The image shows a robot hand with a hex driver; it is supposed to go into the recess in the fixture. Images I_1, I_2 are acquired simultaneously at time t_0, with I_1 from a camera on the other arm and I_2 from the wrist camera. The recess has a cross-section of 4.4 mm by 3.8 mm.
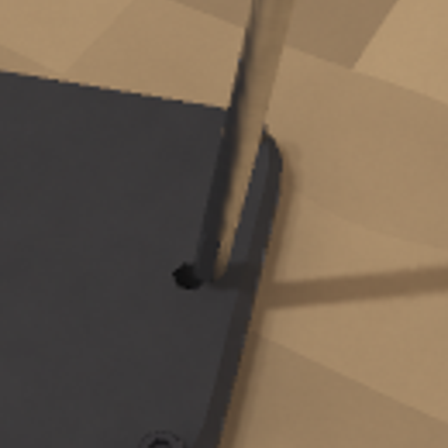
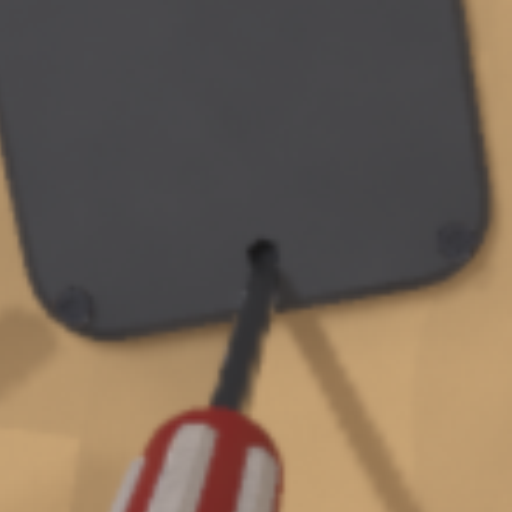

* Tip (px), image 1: x=208, y=270
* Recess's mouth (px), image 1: x=189, y=276
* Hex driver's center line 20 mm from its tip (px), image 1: x=231, y=177
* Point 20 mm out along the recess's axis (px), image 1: x=189, y=171
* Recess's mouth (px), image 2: x=263, y=254
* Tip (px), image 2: x=266, y=273
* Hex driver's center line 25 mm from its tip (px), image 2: x=253, y=319
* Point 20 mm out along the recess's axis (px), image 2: x=260, y=263
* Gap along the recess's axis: 2.0 mm
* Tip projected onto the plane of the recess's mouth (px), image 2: x=266, y=272
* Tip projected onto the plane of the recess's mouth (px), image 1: x=208, y=279
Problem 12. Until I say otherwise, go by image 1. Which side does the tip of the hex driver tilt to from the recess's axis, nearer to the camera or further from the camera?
Further
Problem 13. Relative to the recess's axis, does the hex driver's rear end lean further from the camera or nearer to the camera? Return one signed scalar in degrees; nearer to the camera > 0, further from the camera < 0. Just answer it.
5
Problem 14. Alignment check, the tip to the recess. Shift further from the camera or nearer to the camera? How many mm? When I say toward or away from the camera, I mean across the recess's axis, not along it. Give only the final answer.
0.5 mm further
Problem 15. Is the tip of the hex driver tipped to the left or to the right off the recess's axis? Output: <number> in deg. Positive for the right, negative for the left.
-7
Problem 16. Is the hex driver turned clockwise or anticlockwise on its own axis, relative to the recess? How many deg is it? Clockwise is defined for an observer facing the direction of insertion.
Can't tell exactly from this view: somewhere between 20 deg clockwise and 11 deg anticlockwise. A closer look or another angle would help.
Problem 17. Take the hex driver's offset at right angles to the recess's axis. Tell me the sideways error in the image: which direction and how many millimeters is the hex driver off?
Right, 2.2 mm
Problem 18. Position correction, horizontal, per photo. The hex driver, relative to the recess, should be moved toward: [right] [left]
Left
